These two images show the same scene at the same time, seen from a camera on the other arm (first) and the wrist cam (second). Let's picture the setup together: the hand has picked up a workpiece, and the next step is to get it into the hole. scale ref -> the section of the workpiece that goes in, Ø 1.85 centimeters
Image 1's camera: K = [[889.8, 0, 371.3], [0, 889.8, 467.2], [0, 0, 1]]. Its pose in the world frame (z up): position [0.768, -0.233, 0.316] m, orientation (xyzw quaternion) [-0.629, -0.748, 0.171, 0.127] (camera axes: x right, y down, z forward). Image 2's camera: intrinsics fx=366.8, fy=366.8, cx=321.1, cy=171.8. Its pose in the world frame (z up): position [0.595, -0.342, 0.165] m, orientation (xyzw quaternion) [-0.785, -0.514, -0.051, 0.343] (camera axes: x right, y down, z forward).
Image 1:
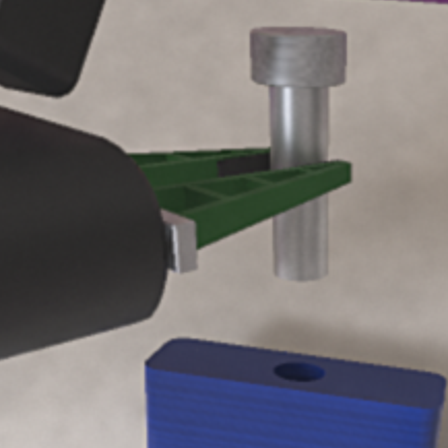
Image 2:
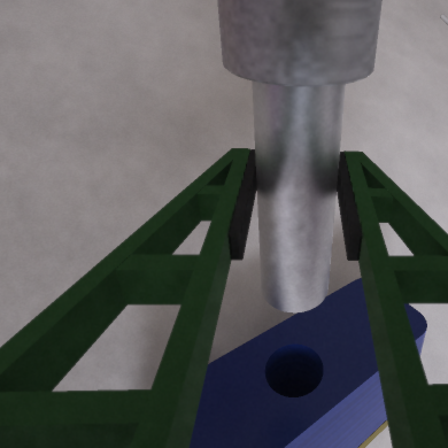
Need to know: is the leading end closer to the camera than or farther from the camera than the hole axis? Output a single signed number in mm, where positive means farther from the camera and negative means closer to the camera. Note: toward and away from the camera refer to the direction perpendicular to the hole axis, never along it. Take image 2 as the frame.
-1.5
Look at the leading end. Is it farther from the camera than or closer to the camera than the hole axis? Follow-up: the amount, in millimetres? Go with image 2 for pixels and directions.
1.5 mm closer
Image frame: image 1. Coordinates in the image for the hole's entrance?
[299, 371]
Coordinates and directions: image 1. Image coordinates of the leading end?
[300, 272]
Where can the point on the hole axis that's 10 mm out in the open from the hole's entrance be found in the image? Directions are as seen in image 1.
[300, 345]
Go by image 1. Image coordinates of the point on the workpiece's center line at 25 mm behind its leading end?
[300, 197]
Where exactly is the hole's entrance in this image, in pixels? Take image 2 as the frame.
[294, 368]
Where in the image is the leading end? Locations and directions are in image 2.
[295, 285]
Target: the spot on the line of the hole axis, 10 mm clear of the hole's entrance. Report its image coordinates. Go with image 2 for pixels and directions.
[294, 347]
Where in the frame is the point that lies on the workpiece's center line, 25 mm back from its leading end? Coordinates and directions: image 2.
[296, 211]
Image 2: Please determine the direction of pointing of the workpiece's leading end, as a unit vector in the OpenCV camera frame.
[-0.05, 0.87, 0.50]
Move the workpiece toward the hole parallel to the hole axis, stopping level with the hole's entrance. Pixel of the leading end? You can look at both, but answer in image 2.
[293, 373]
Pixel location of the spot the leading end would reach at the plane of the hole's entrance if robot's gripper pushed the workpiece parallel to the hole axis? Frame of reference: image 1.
[295, 372]
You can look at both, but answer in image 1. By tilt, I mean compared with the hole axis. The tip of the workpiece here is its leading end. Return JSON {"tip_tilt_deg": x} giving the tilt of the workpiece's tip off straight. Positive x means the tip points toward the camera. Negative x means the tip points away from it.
{"tip_tilt_deg": -3}
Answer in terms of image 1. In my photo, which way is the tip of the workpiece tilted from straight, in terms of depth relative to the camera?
Away from the camera
